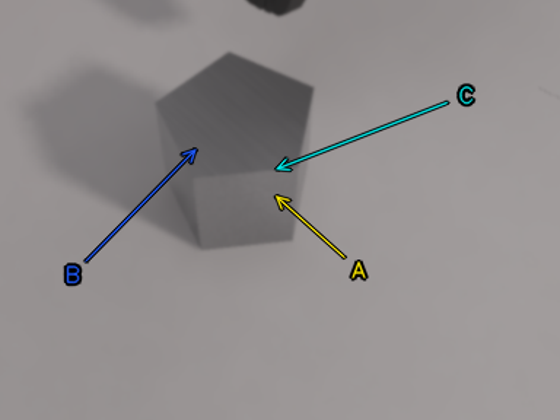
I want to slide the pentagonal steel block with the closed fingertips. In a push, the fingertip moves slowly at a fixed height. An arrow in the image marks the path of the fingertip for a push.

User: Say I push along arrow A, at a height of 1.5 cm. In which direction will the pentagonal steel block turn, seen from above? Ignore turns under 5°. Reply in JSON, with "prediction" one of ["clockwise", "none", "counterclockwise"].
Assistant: {"prediction": "none"}
